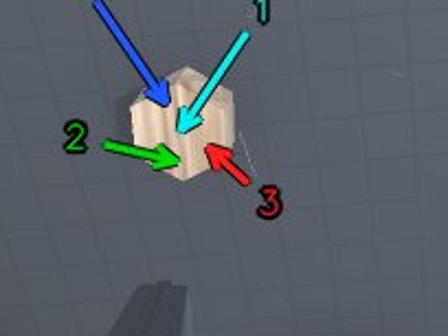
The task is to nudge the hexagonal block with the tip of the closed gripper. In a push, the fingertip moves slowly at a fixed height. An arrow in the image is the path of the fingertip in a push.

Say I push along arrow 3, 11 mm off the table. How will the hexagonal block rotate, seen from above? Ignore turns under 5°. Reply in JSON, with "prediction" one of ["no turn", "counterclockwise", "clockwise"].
{"prediction": "no turn"}
